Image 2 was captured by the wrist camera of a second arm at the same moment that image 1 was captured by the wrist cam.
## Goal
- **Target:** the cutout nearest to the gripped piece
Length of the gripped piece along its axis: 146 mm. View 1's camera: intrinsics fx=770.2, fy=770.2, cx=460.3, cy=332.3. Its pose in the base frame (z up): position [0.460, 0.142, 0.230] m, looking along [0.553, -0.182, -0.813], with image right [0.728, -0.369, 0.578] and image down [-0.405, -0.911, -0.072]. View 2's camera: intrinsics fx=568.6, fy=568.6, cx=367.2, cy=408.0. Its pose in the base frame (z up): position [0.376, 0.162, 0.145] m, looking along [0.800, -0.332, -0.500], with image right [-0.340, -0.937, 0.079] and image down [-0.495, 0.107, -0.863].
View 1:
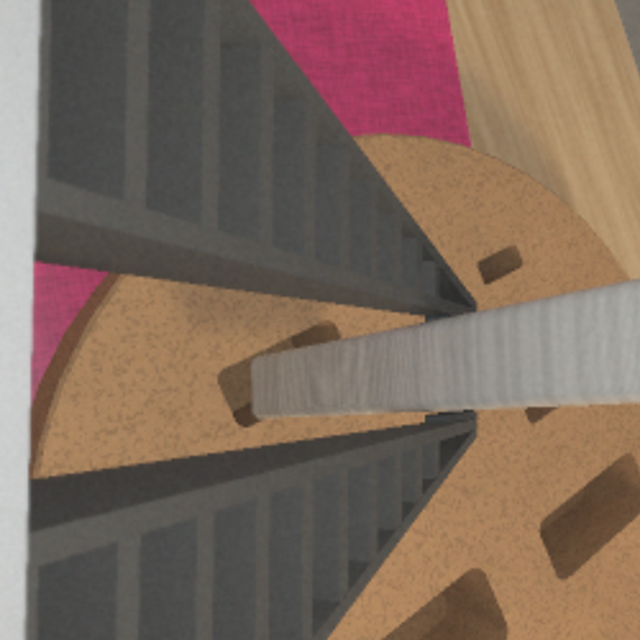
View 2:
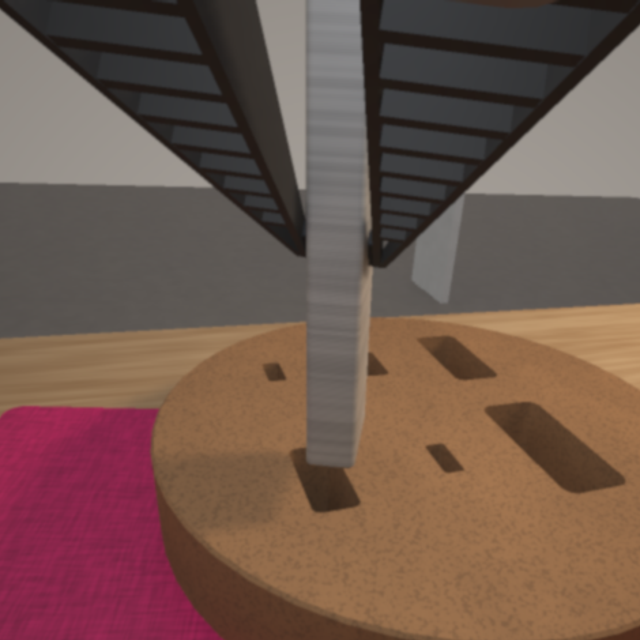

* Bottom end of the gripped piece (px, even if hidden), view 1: [316, 386]
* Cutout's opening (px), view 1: [288, 371]
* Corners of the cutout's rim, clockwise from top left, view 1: [213, 373], [332, 316], [355, 370], [240, 432]
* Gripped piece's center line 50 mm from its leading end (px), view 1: [414, 375]
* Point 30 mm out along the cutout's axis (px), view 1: [332, 368]
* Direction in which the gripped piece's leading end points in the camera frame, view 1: [-0.60, 0.10, 0.79]
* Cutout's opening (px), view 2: [322, 476]
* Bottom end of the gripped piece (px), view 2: [337, 439]
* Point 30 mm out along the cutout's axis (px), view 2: [326, 409]
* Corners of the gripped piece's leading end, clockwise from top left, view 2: [326, 414], [361, 417], [350, 468], [309, 465]
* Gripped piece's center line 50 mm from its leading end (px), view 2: [341, 311]
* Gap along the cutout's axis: 17 mm
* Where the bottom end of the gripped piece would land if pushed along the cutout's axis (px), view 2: [335, 475]
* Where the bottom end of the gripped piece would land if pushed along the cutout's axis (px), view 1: [293, 387]
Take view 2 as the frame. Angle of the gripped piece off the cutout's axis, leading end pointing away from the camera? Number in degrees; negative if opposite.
-2
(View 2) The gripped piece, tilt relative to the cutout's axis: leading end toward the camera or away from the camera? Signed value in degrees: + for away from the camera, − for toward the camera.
-2
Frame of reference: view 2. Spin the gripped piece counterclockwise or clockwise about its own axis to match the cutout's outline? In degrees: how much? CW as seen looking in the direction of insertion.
Counterclockwise, 25°
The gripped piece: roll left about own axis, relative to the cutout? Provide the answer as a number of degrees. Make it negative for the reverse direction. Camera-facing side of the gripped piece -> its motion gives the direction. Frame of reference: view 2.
+25
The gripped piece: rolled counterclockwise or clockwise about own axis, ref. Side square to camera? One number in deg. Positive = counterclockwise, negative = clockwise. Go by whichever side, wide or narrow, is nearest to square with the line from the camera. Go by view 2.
-7
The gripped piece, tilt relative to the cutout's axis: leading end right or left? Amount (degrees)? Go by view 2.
Right, 2°
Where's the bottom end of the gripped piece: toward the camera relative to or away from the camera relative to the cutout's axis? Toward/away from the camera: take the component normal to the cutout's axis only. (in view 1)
Away
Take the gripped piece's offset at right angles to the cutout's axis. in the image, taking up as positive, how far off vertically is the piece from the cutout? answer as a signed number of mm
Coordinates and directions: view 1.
-5 mm
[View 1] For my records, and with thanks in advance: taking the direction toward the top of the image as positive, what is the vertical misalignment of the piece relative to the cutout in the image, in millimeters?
-5 mm
